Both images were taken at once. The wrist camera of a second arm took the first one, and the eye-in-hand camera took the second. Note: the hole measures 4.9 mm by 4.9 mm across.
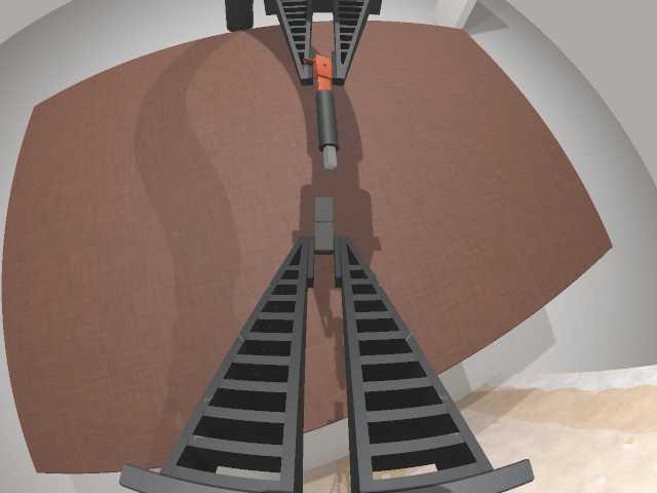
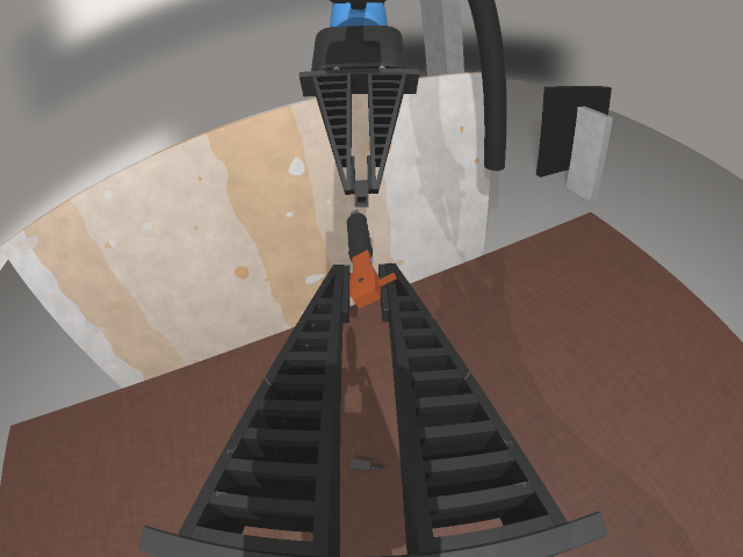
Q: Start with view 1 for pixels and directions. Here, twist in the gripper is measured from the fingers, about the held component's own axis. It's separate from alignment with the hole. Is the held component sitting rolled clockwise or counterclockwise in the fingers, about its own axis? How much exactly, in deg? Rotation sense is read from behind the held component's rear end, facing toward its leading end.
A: Hard to tell from this view: somewhere between 21.0° counterclockwise and 61.0° counterclockwise. A closer look or another angle would help.
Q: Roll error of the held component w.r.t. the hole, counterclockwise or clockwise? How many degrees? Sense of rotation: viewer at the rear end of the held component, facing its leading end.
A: Can't tell exactly from this view: probably between 5.0° clockwise and 35.0° counterclockwise. A closer look or another angle would help.
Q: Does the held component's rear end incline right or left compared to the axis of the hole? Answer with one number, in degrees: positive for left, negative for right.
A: 3.3
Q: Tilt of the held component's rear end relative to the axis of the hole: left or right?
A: left
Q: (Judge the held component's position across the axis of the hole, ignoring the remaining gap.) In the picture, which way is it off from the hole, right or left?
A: right
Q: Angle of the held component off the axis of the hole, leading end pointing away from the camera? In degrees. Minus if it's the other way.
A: 3.6
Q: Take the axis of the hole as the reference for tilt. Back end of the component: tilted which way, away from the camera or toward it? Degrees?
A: Toward the camera, 3.6°
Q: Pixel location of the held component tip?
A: (330, 167)
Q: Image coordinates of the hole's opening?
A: (323, 200)
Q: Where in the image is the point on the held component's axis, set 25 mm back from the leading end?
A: (327, 123)
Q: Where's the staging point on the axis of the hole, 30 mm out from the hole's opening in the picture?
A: (323, 144)
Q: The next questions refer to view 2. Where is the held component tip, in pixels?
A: (355, 213)
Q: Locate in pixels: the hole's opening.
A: (361, 201)
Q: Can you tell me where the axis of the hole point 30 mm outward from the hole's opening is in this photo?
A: (362, 225)
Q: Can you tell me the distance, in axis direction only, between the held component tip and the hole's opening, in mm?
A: 17
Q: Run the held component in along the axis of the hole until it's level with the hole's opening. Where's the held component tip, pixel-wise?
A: (356, 200)
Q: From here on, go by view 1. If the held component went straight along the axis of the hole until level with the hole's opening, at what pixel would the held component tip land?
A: (331, 200)
